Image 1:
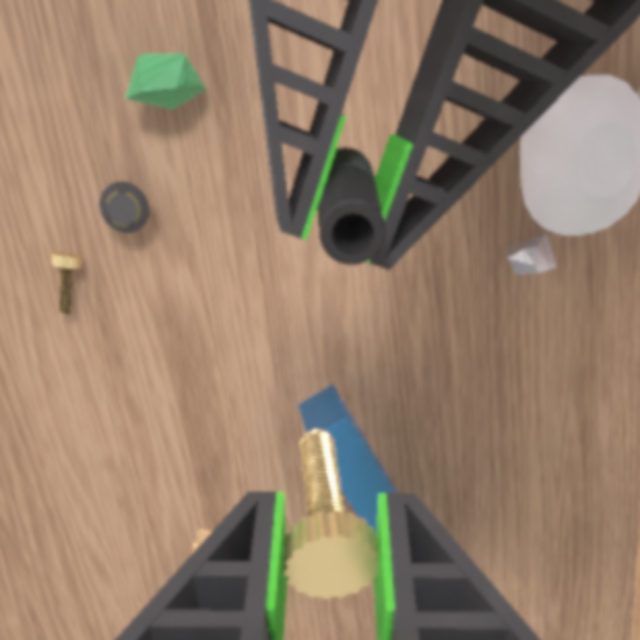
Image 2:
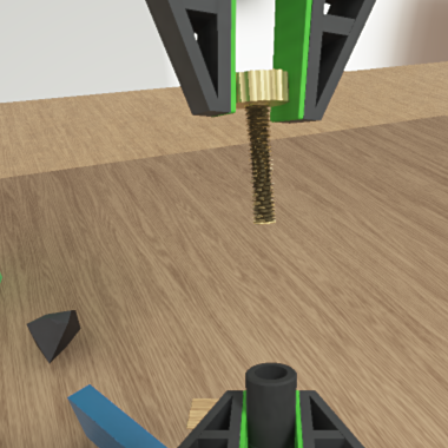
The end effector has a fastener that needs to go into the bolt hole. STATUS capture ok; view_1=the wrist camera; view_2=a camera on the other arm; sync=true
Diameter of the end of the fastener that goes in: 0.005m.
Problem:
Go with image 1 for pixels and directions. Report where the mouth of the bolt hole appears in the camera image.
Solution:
(352, 234)

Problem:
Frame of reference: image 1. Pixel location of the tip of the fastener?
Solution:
(316, 442)

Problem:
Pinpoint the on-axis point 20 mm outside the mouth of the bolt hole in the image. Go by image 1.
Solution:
(361, 297)

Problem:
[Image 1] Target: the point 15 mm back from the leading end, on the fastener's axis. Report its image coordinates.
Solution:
(325, 514)

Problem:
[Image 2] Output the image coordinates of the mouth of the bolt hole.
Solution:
(271, 372)

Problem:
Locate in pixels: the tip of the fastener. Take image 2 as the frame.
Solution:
(264, 222)

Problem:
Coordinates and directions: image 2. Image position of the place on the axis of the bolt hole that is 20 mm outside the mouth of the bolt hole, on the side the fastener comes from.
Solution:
(271, 266)

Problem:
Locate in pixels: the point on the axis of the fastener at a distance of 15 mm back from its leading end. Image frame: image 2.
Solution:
(259, 138)

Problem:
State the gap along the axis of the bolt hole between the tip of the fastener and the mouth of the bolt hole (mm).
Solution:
24

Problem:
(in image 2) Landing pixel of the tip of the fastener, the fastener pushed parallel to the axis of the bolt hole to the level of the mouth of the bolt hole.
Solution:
(265, 333)

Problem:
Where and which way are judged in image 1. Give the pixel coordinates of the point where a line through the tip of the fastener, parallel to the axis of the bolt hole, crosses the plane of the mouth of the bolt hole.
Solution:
(313, 354)

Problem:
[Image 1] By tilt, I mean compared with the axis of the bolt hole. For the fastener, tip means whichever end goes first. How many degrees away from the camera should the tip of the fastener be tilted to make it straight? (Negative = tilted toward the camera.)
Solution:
2°

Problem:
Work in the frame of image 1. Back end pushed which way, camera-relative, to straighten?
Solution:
Toward the camera.

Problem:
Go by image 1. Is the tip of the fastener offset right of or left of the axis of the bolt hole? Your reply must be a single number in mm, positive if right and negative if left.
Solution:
-8

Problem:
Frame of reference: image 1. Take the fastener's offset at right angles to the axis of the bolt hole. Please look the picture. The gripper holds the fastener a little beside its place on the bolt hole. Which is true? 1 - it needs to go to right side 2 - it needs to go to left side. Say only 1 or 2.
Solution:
1

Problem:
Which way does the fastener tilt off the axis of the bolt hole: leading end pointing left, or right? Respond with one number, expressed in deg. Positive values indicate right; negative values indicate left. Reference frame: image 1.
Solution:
-3

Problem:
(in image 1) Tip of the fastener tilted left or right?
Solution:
Left

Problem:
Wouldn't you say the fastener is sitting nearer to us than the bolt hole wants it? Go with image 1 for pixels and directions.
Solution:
No

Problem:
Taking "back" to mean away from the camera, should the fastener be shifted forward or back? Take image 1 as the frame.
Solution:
forward

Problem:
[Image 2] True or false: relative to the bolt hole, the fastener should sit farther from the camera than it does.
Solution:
False

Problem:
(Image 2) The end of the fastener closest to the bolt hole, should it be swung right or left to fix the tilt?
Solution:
It should be swung left.
